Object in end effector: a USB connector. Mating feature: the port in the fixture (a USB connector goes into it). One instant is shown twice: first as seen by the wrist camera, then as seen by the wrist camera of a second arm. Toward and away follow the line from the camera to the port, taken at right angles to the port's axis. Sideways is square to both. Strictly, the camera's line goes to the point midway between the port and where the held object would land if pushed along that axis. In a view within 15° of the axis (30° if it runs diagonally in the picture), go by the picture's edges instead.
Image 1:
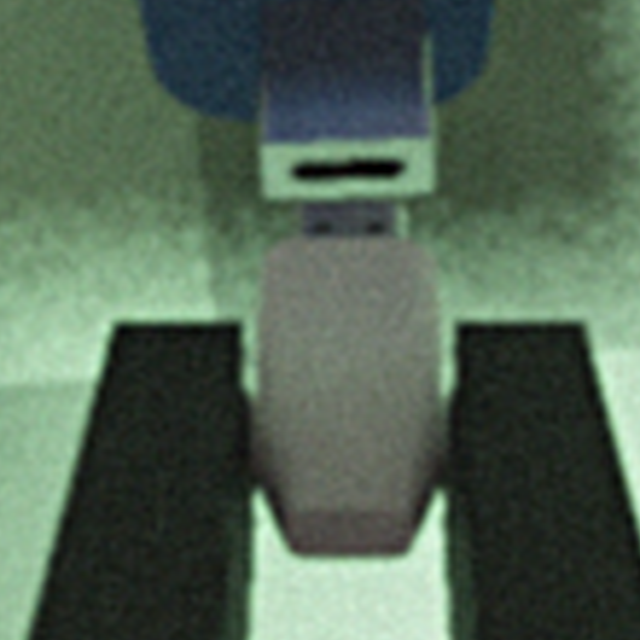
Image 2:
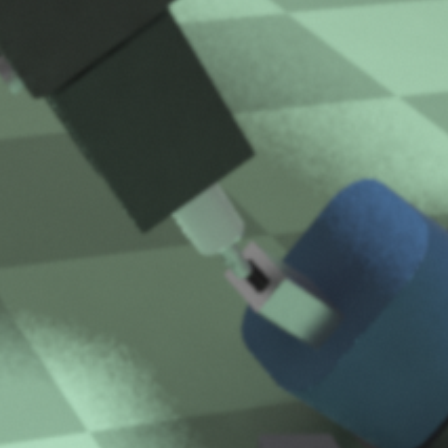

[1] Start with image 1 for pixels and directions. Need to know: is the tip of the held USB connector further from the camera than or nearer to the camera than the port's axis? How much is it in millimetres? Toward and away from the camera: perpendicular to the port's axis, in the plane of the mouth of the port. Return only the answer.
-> 0 mm
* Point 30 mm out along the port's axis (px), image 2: [105, 178]
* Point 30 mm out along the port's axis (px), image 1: [365, 558]
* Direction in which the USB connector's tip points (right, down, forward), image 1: [0.00, -0.75, 0.66]
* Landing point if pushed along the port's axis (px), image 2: [254, 275]
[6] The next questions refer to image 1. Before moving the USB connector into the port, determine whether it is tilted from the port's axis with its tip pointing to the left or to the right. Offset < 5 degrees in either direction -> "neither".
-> neither
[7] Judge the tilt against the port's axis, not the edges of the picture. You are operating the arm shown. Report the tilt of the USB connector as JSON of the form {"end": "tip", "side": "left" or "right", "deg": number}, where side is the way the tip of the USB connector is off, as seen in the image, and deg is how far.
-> {"end": "tip", "side": "right", "deg": 2}
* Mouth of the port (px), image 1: [348, 170]
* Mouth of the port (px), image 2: [254, 276]
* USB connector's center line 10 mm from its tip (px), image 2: [205, 215]
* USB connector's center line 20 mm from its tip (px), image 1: [349, 411]
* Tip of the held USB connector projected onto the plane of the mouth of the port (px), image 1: [347, 170]
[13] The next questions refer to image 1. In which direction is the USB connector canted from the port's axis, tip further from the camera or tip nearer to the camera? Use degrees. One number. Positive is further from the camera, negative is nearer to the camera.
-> 19
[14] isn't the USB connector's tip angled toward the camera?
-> no
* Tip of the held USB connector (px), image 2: [237, 264]
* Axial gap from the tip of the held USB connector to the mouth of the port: 4 mm
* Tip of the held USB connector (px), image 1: [349, 213]
